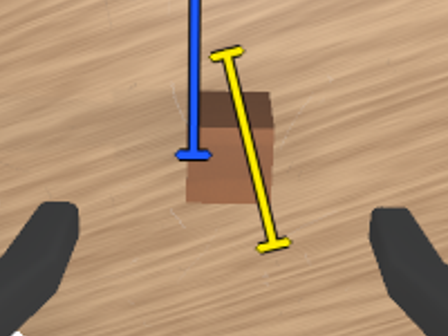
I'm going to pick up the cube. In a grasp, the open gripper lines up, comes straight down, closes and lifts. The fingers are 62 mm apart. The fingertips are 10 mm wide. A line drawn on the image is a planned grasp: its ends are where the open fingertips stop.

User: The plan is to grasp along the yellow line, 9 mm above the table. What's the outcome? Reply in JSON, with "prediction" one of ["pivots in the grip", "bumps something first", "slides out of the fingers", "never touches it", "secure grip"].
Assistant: {"prediction": "secure grip"}
